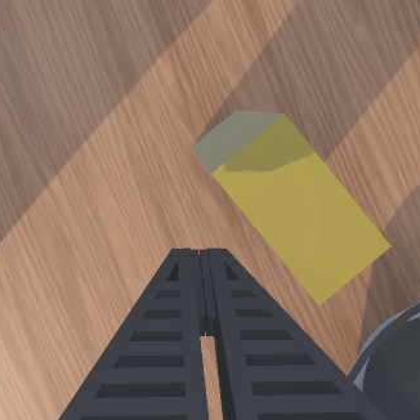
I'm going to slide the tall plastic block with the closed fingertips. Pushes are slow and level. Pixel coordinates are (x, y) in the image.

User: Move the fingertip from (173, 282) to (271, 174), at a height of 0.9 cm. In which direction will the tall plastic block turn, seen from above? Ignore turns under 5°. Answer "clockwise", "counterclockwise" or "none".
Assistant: counterclockwise
